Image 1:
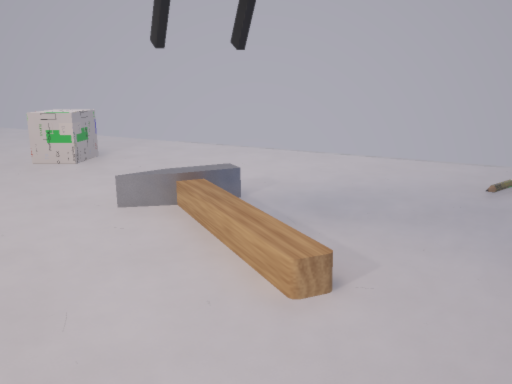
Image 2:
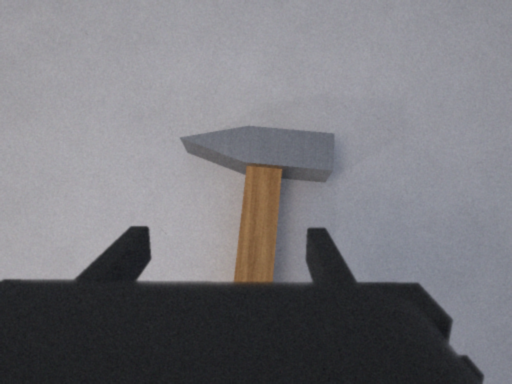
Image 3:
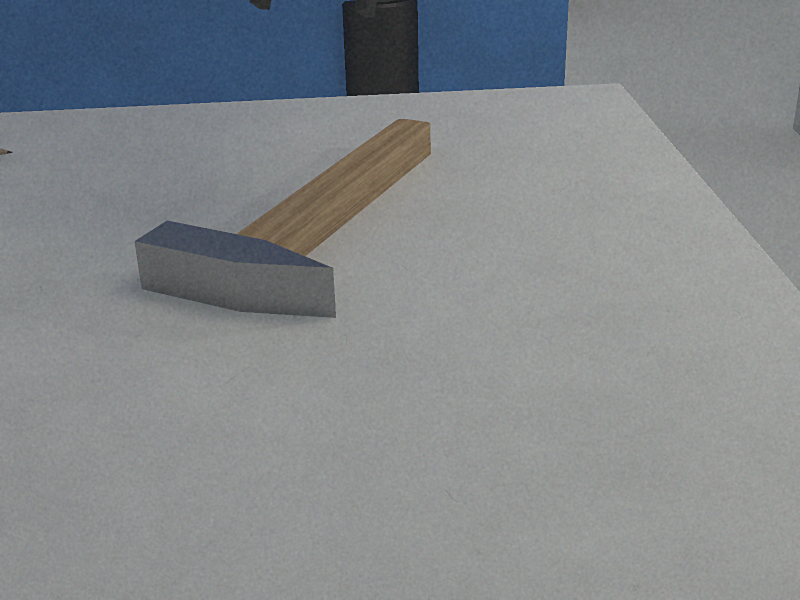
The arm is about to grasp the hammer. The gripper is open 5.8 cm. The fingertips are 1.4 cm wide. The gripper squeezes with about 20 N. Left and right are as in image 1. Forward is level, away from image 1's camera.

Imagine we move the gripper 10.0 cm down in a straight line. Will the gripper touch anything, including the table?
No.
